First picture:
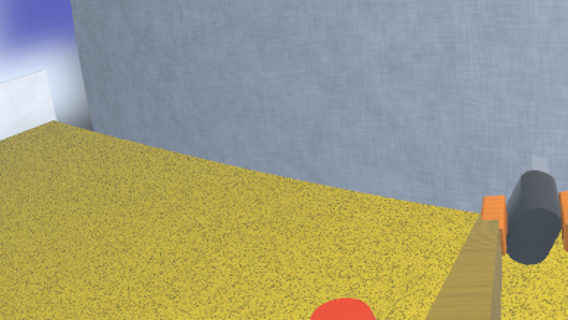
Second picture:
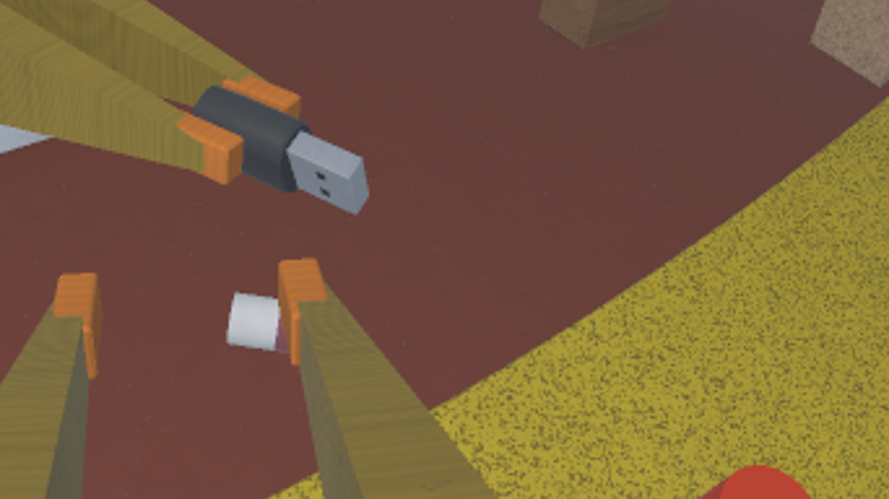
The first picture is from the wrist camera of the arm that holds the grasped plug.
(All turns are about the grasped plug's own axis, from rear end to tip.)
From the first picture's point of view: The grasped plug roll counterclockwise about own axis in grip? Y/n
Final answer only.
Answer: No
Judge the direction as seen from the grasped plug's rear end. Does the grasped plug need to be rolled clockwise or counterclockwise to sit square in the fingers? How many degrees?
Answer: Counterclockwise, 26.5 deg
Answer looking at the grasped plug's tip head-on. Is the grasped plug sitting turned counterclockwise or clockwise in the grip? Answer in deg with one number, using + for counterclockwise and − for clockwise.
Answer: 26.5
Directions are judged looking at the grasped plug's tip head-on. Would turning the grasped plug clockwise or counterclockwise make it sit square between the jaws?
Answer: Clockwise
